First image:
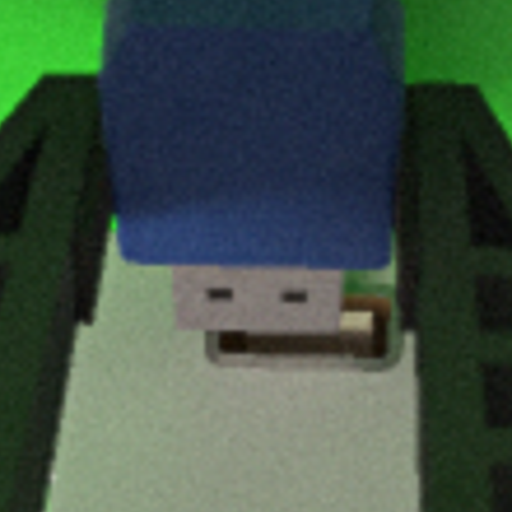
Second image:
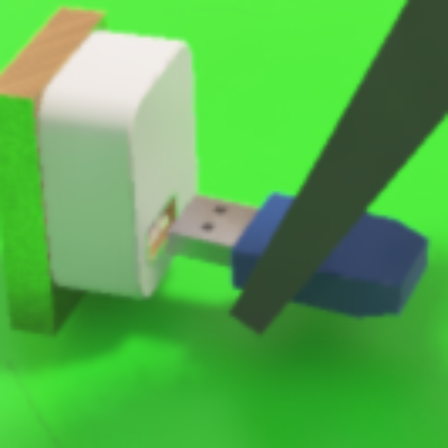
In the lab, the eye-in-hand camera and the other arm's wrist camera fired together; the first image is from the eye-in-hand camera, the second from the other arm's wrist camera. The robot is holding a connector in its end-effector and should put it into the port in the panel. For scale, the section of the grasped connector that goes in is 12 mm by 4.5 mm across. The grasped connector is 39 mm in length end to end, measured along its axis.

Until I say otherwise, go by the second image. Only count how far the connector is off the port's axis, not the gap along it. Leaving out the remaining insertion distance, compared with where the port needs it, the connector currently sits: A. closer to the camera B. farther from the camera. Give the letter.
B

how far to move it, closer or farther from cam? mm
closer, 3.0 mm
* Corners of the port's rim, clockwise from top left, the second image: (174,196), (175,223), (149,262), (148,235)
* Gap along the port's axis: 2.1 mm
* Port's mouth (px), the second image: (162,228)
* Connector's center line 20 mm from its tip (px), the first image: (256,160)

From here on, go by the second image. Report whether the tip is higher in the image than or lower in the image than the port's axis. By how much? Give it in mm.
Higher, 1.4 mm

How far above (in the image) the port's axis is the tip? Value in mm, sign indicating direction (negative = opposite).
1.4
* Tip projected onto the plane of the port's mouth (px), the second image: (169,221)
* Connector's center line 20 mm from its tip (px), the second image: (298,249)
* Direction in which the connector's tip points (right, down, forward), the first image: [-0.04, 0.56, 0.83]

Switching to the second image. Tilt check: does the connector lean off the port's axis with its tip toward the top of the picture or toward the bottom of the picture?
Up

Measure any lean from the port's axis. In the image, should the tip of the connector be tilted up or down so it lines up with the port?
down
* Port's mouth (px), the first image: (305,325)
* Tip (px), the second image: (181,223)
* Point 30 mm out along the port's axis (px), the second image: (343,255)
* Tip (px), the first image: (259,306)
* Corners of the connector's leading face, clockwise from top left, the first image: (179,277), (341,281), (340,335), (175,331)
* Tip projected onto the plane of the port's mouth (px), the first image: (261,318)
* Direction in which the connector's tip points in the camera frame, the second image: [-0.93, -0.24, 0.29]

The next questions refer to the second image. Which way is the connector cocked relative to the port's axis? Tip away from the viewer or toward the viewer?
Away

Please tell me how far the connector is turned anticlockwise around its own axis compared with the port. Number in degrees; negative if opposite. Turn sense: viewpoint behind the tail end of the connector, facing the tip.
2

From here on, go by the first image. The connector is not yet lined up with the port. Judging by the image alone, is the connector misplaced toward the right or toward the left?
Toward the left

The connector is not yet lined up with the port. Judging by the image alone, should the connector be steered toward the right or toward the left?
Toward the right
